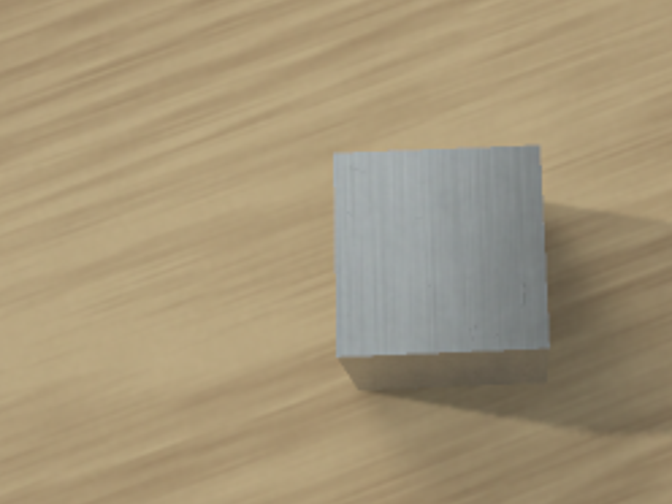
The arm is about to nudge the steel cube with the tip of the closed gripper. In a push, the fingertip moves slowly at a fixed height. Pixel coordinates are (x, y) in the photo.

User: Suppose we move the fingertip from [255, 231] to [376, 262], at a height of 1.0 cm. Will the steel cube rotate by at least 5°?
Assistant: No
